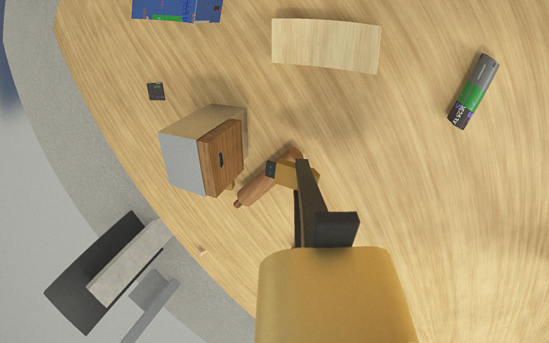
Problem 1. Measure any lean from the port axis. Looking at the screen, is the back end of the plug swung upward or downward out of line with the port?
downward
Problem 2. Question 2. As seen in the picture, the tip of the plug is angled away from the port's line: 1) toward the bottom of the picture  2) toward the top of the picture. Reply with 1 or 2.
2
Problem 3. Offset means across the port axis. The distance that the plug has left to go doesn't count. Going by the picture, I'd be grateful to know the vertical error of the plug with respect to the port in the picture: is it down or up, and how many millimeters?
Up, 2.7 mm
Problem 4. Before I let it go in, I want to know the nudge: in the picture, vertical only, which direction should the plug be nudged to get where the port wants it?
Down
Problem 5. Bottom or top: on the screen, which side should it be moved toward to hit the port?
bottom
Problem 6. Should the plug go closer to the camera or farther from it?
Closer
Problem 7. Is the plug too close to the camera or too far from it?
Too far
